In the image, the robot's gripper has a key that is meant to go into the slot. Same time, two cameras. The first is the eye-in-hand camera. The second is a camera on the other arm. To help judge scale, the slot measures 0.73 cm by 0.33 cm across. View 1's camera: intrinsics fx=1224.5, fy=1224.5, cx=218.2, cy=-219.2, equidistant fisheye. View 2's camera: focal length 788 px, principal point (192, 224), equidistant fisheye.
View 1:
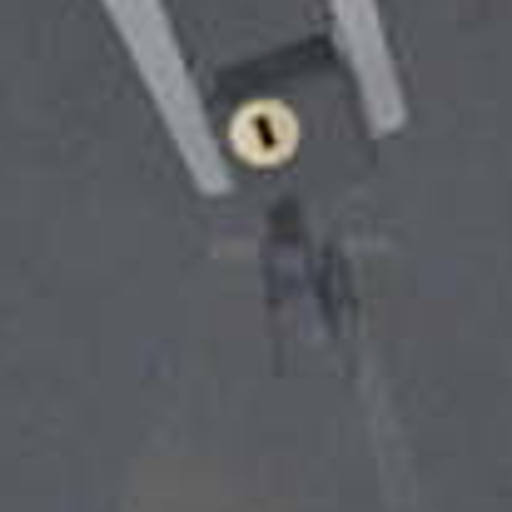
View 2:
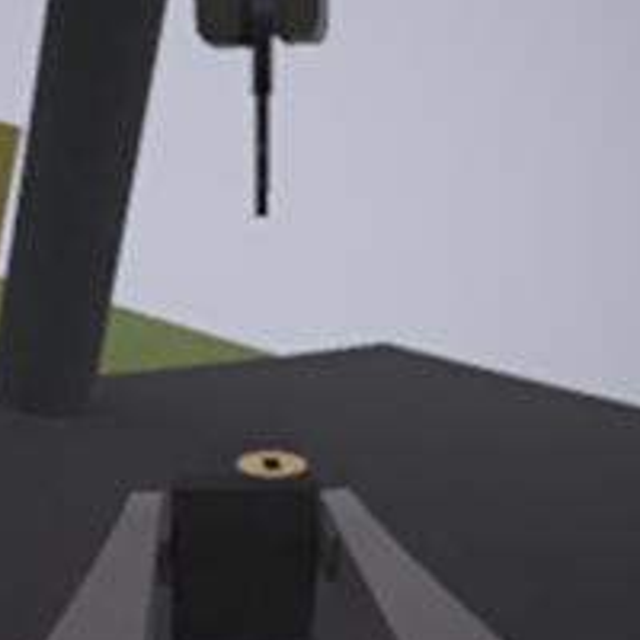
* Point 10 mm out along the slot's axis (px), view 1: (266, 146)
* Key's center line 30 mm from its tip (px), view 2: (262, 51)
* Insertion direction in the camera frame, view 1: [0.00, 0.03, 1.00]
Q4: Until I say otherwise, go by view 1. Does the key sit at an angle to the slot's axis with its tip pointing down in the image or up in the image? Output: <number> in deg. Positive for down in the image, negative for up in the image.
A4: 0
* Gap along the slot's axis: 46 mm
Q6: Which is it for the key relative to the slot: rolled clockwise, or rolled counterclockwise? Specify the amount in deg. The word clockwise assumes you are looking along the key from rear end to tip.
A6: Unclear from this view: somewhere between 23° clockwise and 12° counterclockwise. A closer look or another angle would help.
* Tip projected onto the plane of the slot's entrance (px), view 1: (278, 131)
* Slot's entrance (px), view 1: (265, 132)
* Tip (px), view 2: (261, 217)
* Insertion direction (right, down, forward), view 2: [0.00, 1.00, 0.03]
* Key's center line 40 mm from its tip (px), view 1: (304, 300)
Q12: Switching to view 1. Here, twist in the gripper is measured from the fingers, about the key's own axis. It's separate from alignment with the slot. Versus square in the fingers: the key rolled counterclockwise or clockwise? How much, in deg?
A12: Hard to tell from this view: somewhere between 3° clockwise and 32° counterclockwise. I'd look again from closer, or from another side.
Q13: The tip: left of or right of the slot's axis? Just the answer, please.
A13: Right
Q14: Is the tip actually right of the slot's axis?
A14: Yes
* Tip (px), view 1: (291, 203)
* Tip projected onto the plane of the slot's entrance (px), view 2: (258, 462)
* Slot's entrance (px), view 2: (271, 463)
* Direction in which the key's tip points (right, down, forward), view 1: [0.01, 0.03, 1.00]
